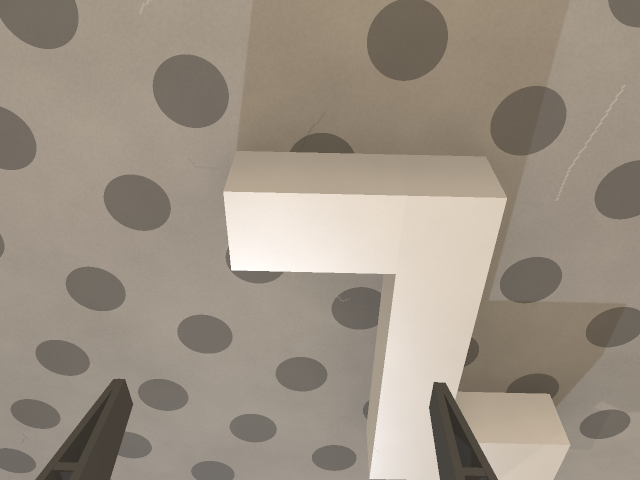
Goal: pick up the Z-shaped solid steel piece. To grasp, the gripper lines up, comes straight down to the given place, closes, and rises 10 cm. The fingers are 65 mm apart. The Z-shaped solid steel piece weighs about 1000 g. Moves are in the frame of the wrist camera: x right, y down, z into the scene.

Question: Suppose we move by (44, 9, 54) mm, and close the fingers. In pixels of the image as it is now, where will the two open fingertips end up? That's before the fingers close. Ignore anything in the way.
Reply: (330, 372) and (536, 375)

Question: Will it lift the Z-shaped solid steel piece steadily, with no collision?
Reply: No
